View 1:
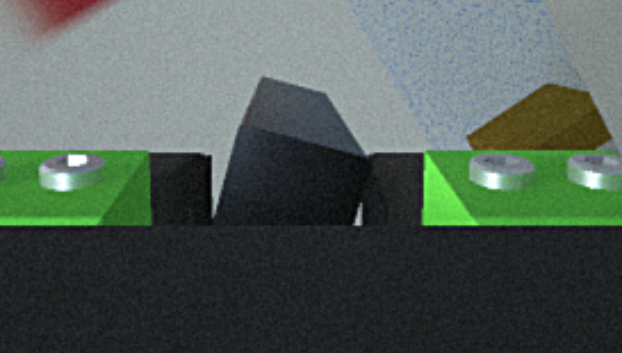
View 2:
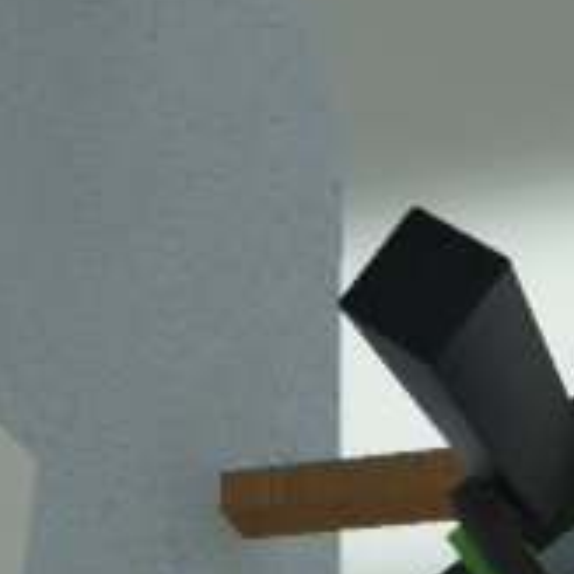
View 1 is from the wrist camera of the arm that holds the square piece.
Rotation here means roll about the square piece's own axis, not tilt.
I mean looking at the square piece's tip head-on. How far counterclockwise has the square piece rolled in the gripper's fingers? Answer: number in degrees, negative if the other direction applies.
15
